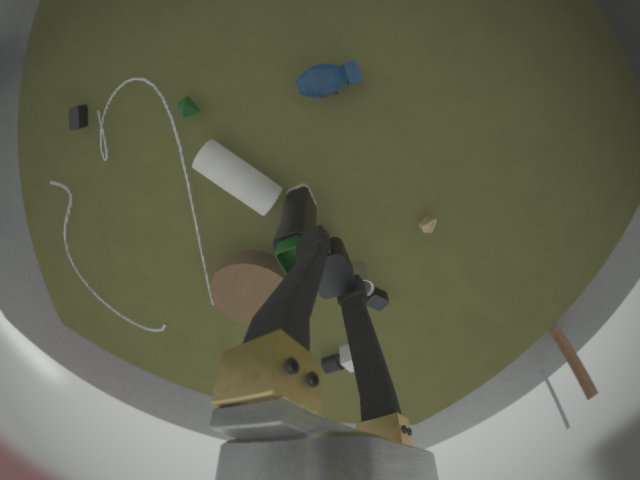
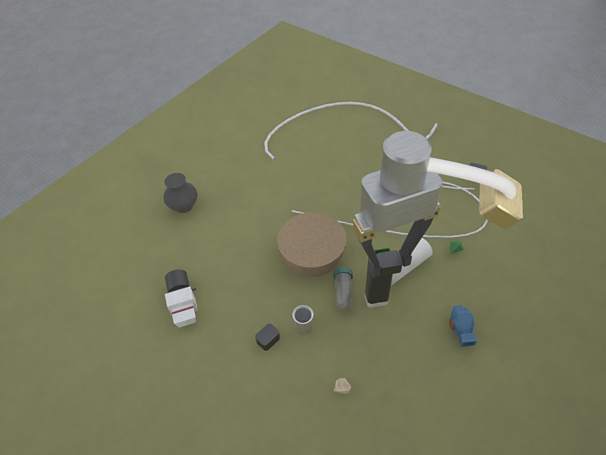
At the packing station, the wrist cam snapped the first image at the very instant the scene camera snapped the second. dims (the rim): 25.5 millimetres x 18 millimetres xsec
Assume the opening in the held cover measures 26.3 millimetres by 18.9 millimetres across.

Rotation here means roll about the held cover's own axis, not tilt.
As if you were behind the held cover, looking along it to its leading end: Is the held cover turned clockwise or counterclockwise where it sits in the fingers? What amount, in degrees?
Clockwise, 12°

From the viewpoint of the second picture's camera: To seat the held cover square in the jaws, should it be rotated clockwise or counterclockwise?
Counterclockwise

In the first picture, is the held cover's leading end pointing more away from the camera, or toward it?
Away

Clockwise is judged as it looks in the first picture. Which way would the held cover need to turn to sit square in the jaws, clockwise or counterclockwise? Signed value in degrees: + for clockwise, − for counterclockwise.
-12
